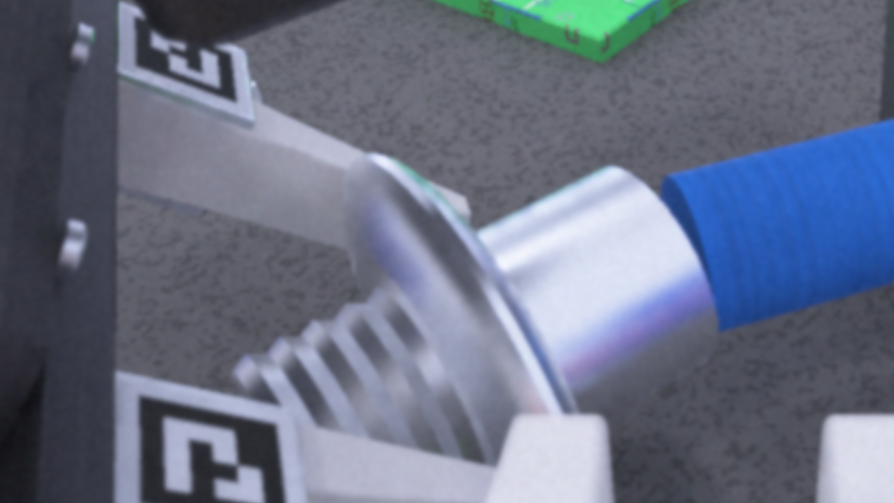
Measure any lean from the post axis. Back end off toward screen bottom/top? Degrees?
Toward screen bottom, 13°
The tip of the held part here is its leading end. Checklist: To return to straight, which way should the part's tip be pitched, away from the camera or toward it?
The tip should be pitched 12° toward the camera.
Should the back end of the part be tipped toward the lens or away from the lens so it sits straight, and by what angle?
Away from the lens, 12°
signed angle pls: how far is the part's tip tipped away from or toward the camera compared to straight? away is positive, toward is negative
+12°
